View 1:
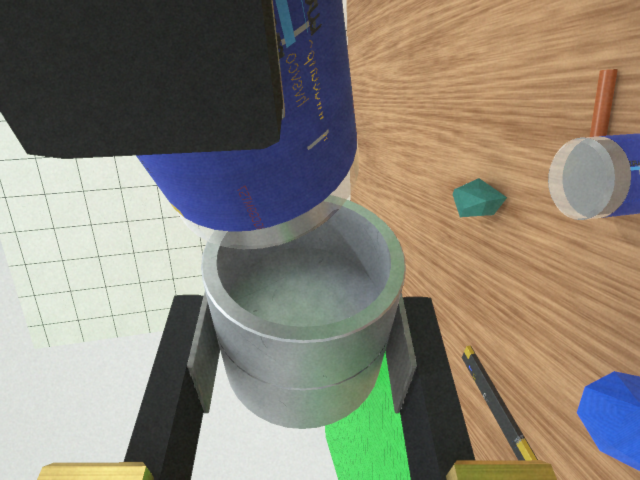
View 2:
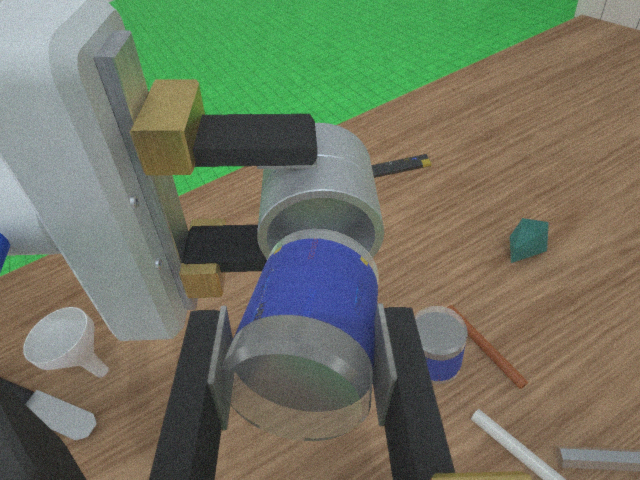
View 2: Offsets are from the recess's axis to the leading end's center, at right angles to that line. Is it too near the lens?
Yes
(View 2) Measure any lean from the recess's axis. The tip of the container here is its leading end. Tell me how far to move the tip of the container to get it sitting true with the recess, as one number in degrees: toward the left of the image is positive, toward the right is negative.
10°
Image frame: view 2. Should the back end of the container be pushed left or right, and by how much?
Right, 10°
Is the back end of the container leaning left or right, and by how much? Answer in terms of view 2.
Left, 10°
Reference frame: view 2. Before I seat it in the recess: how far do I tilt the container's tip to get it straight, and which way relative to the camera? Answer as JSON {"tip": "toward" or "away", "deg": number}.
{"tip": "toward", "deg": 12}
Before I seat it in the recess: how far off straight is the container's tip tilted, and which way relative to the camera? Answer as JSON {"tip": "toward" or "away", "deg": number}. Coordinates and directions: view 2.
{"tip": "away", "deg": 12}
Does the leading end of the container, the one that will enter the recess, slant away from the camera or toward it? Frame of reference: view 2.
away
